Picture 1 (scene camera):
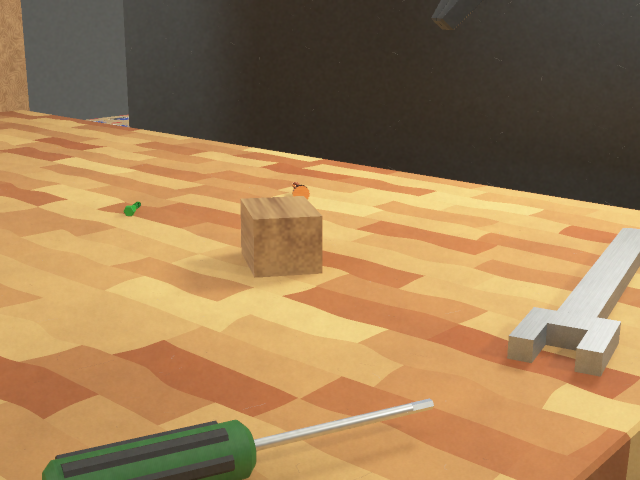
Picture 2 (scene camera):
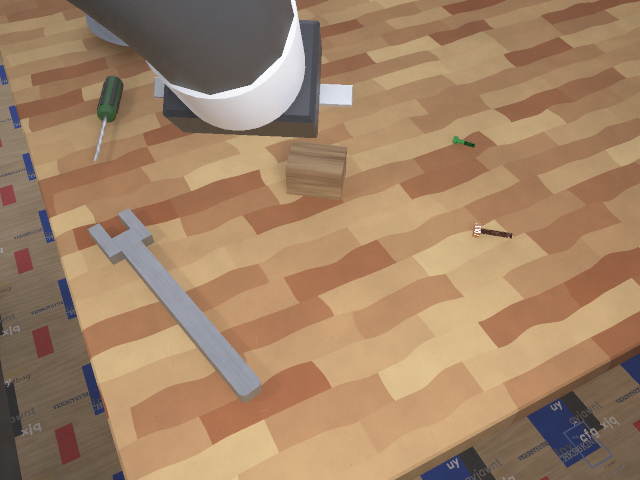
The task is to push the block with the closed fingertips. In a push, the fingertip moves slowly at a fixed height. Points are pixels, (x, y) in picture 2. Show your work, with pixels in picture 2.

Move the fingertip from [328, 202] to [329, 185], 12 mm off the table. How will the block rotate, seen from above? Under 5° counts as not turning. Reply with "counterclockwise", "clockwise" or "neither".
Center of mass: [316, 170]
Looking along the push, its line passes 14 mm right of the center of mass.
Pushing on the right turns it counterclockwise.
Answer: counterclockwise
